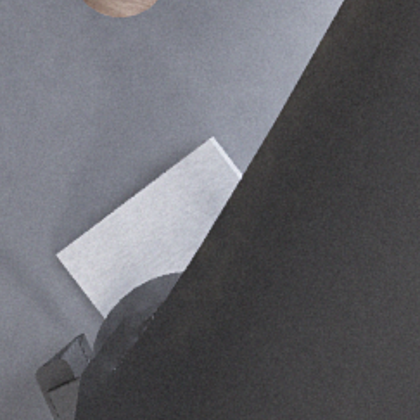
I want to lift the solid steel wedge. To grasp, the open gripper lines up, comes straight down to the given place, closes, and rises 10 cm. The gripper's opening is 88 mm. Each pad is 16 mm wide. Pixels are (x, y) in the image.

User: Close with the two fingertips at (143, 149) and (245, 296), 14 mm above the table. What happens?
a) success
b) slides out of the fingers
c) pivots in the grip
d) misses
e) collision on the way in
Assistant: a
